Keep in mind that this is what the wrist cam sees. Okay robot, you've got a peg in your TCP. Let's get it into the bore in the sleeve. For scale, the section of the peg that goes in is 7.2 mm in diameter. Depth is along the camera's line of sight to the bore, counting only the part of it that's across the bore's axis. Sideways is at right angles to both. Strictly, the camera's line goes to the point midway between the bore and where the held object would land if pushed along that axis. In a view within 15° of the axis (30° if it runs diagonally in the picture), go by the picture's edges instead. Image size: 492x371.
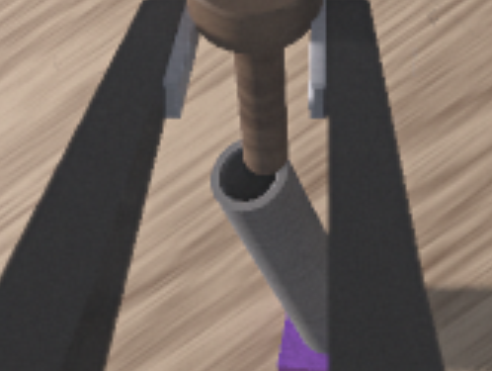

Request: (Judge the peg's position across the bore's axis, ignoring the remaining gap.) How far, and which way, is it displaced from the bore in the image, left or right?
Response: 4 mm right
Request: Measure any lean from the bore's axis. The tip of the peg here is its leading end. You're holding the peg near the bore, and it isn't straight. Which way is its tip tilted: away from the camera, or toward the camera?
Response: away
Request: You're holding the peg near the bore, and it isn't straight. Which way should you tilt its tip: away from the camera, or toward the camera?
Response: toward
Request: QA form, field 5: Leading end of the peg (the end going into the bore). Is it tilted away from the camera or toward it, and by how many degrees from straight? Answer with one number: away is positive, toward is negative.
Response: 8°
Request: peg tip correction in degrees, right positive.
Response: 12
